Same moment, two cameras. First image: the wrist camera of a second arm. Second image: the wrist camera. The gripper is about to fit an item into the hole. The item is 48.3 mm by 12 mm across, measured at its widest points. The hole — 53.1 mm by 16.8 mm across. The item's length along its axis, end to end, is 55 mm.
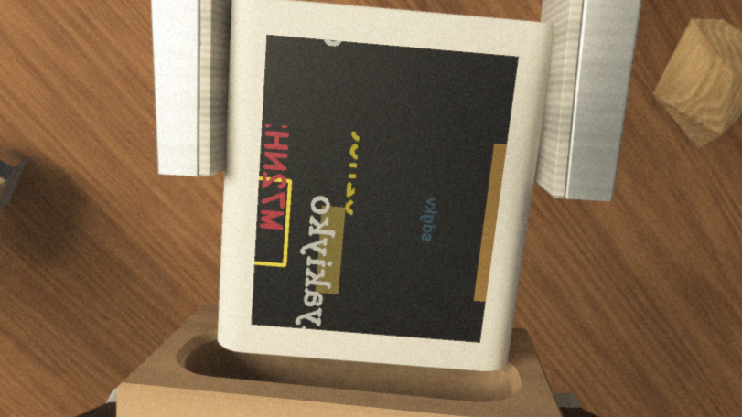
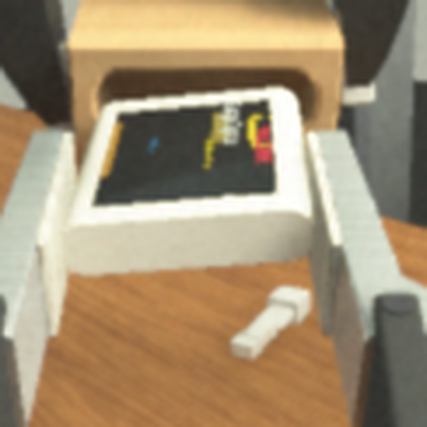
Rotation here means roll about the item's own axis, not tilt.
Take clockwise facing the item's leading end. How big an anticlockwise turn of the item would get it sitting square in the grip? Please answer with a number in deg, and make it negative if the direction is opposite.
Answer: 7

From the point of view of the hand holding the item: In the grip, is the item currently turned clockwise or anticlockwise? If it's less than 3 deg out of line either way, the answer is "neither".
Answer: Anticlockwise

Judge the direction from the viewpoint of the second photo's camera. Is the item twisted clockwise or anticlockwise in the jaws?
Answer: Anticlockwise
